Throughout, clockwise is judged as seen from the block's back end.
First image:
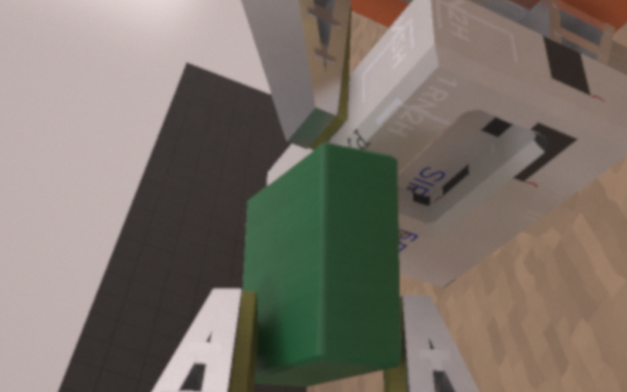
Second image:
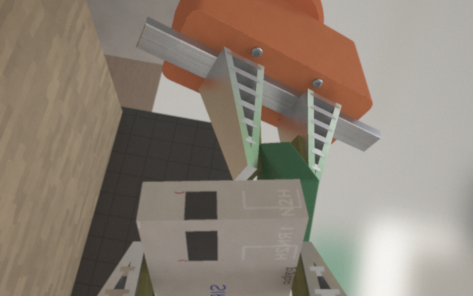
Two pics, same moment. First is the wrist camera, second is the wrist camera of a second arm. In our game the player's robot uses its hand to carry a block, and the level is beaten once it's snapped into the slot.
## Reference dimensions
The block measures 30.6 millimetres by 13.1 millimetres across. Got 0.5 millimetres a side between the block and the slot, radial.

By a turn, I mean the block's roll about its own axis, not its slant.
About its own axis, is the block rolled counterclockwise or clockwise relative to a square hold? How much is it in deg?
clockwise, 25.7°
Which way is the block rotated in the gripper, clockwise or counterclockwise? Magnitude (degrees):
clockwise, 25.7°
